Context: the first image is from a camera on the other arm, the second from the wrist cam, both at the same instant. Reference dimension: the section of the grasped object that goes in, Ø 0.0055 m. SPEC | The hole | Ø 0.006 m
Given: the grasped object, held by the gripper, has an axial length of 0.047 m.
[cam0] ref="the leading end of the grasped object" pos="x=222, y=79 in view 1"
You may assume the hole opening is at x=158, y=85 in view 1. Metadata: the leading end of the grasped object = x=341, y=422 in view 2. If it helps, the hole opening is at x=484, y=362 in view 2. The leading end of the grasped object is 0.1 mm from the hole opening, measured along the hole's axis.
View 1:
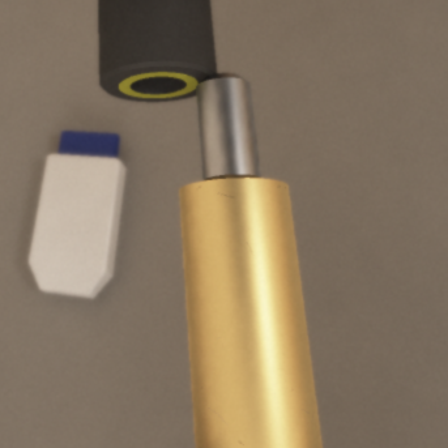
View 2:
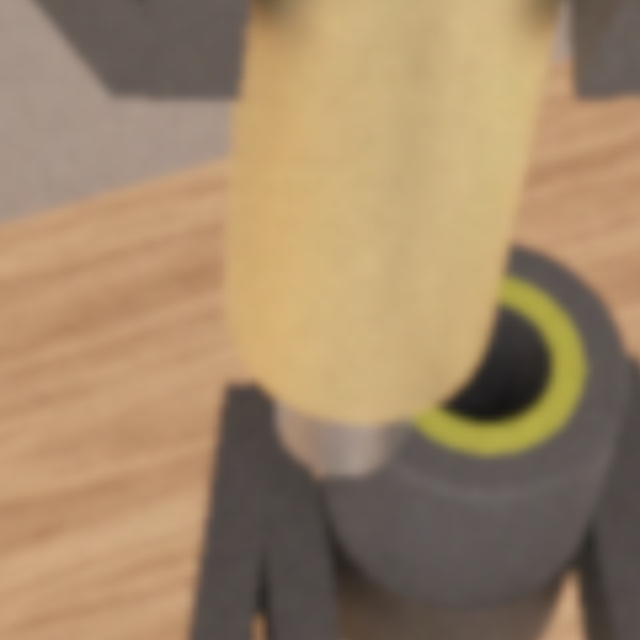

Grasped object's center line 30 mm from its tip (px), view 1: x=255, y=420
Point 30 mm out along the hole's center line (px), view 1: x=176, y=416
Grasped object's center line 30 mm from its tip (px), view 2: x=393, y=35
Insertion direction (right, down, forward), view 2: [0.00, 0.50, 0.87]
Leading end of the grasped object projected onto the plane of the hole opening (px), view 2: x=341, y=423
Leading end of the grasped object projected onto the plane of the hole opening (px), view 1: x=222, y=77
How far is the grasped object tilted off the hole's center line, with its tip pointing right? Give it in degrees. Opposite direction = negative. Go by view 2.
0
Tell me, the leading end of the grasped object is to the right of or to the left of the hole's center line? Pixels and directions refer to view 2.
Left
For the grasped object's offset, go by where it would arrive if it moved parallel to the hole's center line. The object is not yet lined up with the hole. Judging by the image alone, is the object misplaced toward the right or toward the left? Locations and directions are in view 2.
Toward the left
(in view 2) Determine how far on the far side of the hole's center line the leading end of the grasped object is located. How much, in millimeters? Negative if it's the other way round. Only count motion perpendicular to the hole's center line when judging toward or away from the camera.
-4.0
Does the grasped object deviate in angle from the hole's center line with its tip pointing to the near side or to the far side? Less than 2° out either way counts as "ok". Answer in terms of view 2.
ok
